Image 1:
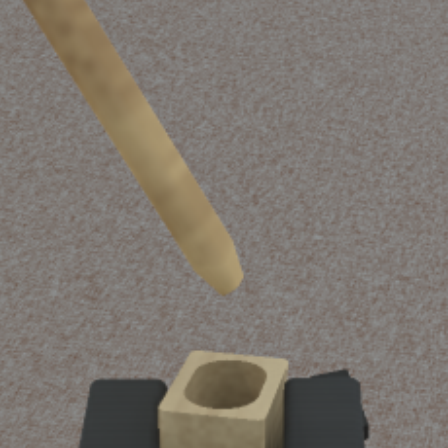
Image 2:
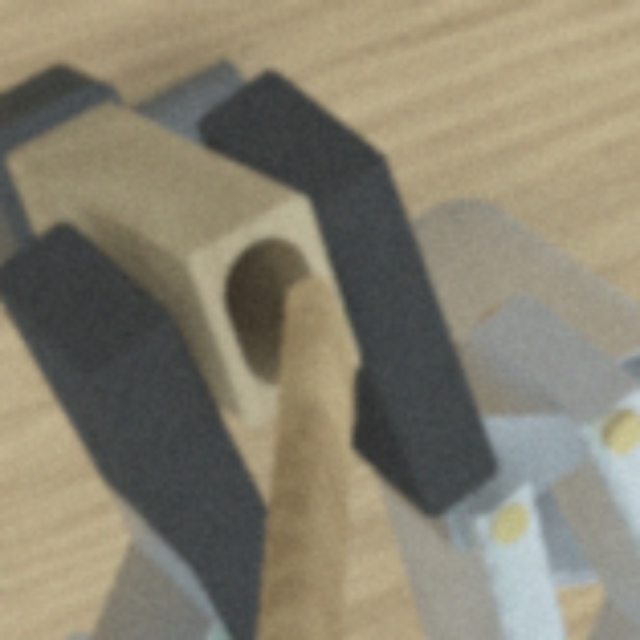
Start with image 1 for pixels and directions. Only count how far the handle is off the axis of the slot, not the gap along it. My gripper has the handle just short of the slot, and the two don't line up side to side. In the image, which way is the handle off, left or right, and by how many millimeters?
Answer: Right, 0.7 mm
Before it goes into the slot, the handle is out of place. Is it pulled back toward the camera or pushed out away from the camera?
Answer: Pushed out
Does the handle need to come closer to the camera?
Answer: Yes.
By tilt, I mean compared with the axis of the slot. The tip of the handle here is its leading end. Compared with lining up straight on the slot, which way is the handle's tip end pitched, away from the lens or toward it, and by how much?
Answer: Toward the lens, 8°
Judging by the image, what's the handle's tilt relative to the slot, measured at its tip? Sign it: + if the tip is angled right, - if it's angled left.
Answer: 32°
